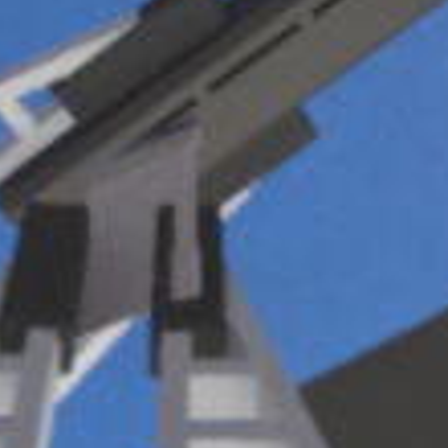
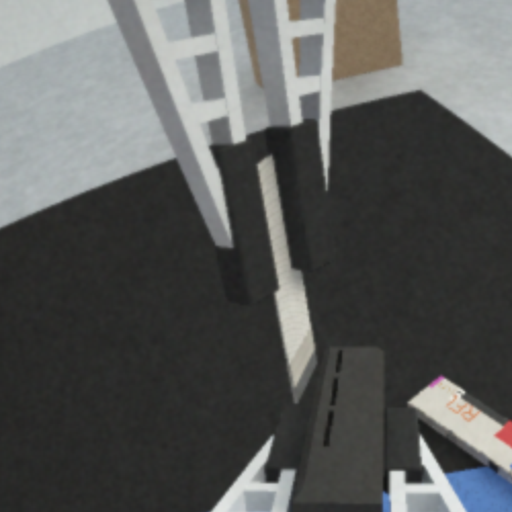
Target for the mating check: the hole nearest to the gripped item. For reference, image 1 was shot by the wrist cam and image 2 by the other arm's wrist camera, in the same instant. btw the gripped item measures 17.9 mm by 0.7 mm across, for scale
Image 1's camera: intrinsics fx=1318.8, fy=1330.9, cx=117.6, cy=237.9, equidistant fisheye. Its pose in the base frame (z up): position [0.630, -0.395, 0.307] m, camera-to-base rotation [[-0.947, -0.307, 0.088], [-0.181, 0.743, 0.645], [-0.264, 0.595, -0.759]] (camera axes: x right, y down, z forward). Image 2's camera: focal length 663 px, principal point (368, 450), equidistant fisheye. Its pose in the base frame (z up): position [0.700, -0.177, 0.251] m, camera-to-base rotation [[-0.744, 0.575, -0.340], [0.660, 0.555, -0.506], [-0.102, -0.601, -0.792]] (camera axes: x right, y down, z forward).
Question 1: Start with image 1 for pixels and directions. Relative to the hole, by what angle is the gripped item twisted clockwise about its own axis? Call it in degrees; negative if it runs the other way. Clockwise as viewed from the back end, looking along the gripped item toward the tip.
10
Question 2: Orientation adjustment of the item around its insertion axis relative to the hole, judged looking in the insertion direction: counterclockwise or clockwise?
counterclockwise
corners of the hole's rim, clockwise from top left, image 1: (104, 163), (193, 98), (197, 103), (109, 168)
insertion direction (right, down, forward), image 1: [-0.11, -0.48, 0.87]
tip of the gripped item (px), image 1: (144, 140)
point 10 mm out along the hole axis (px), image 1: (159, 159)
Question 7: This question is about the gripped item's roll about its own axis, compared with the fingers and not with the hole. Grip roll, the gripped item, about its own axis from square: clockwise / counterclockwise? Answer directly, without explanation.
counterclockwise
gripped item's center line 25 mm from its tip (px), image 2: (288, 283)
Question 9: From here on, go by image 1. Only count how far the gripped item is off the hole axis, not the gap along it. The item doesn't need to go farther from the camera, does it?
Yes, it does.
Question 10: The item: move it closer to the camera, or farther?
Farther
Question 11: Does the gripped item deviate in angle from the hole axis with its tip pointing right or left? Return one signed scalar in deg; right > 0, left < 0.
9
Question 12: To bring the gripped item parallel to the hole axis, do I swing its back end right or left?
right
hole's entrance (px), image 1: (150, 133)
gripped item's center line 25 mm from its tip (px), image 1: (137, 213)
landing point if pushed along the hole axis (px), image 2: (308, 426)
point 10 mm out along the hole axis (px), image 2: (327, 389)
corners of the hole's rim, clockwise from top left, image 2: (328, 409), (333, 409), (328, 445), (322, 445)
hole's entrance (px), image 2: (328, 426)
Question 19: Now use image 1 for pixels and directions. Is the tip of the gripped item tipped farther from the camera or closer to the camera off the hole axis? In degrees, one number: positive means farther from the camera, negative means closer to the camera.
3
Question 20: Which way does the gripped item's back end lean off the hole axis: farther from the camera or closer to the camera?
closer
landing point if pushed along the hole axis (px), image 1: (135, 111)
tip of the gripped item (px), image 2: (306, 382)
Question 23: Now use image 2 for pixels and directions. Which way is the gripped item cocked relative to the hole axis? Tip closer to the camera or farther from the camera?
farther
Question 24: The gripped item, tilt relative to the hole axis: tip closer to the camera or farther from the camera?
farther
